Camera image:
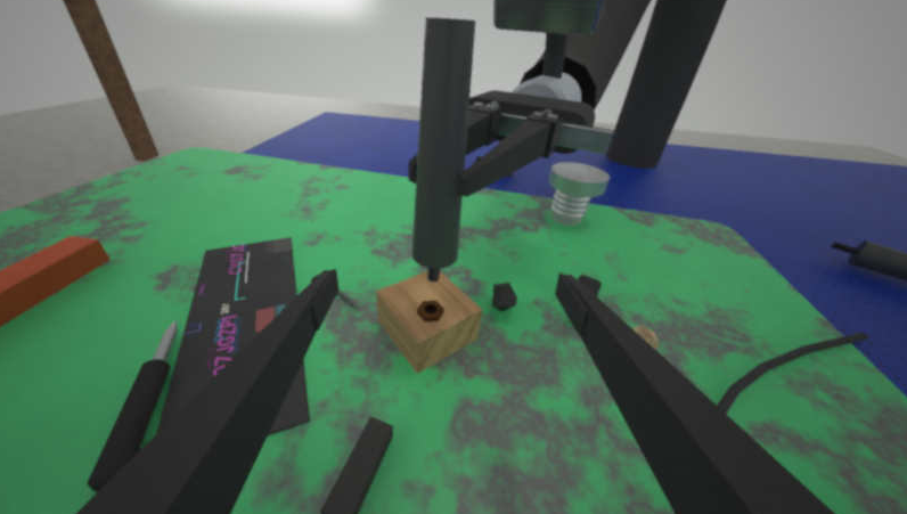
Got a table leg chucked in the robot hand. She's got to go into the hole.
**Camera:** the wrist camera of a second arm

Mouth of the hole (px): [430, 308]
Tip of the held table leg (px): [433, 278]
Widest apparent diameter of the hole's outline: 13 px
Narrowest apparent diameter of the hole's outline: 9 px
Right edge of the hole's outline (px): [437, 309]
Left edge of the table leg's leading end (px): [427, 278]
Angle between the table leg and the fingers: 90 degrees
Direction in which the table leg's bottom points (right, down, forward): [-0.05, 0.83, 0.55]
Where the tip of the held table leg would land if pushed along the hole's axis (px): [431, 309]
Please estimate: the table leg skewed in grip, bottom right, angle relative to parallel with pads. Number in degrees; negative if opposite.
0
